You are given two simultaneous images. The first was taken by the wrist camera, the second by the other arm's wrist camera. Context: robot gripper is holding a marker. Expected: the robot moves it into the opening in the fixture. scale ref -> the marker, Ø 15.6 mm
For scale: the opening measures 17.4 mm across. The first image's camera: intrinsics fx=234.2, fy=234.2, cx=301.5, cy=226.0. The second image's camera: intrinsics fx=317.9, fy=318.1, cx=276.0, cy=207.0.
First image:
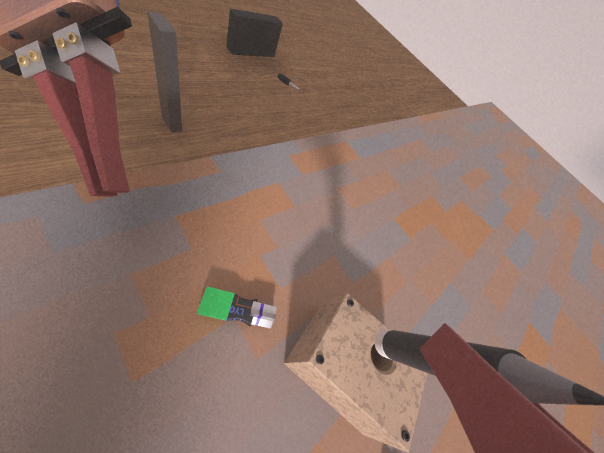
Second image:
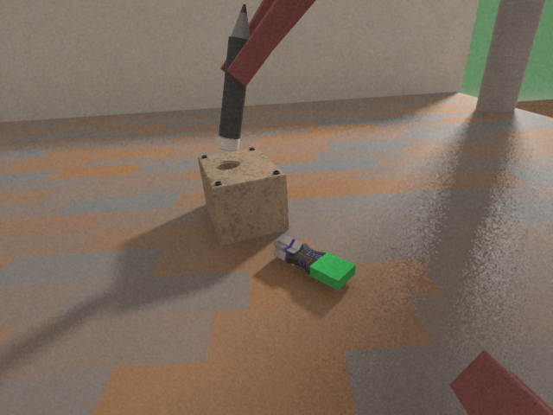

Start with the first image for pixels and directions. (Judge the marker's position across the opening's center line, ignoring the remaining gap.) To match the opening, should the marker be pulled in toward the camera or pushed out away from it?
Pushed out

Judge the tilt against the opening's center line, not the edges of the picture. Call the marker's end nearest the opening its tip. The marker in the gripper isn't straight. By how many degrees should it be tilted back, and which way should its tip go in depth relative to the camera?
9°, tip toward the camera

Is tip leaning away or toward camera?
away

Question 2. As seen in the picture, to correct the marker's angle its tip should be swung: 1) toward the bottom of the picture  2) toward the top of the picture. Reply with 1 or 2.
1

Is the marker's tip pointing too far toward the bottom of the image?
No

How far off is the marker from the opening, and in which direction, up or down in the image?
7 mm up
